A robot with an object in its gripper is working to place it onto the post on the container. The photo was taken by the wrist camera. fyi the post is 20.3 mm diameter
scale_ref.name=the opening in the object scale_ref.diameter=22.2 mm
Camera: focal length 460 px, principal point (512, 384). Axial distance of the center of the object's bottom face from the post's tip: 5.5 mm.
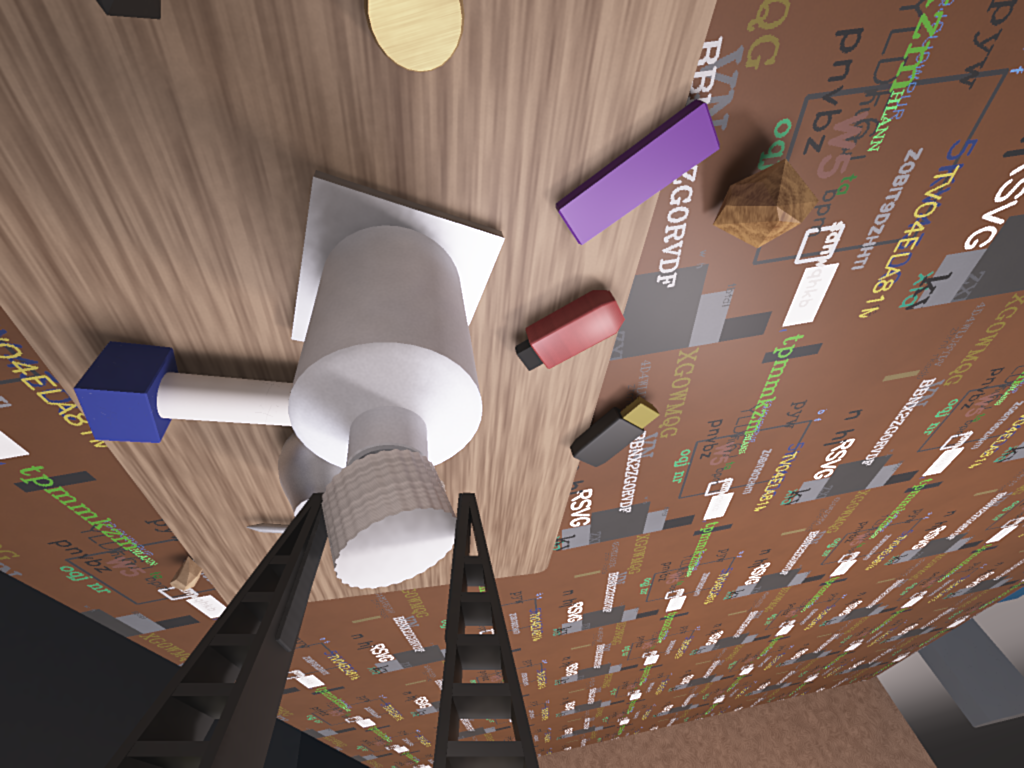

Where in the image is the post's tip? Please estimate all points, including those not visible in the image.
(388, 470)
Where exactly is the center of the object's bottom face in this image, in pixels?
(381, 489)
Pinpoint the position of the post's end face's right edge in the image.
(427, 469)
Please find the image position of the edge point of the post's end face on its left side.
(347, 470)
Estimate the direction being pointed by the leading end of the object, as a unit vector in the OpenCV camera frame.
[-0.43, -0.61, 0.67]
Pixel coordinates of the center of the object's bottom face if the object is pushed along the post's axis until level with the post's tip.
(382, 471)
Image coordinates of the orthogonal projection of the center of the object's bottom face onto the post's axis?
(387, 488)
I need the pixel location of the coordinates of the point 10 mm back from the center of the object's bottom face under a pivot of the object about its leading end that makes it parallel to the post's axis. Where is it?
(380, 526)
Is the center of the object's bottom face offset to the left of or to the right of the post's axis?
left
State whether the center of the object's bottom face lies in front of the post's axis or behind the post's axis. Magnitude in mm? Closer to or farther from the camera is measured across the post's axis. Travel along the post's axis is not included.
0.5 mm behind
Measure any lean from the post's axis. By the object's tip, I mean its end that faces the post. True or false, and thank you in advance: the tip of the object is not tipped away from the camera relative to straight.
False
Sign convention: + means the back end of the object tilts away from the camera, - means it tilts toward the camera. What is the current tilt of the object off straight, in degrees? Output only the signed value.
-4
